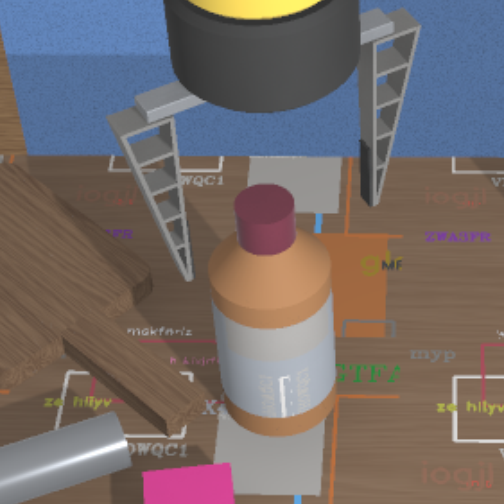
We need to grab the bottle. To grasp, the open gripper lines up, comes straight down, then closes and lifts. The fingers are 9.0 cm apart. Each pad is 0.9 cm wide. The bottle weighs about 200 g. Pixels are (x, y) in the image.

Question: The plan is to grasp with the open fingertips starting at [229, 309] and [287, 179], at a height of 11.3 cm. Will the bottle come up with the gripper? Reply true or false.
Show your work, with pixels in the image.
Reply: Way in: clear.
The fingers overlap it by 2.0 cm from their tips.
Width at the pads: 2.8 cm
Once gripped, the pads press on it head-on.
Weight: about 200 g
Center of mass: [273, 319], 0.2 cm horizontally from the middle of where it's gripped
The pads can hold that.
Answer: true
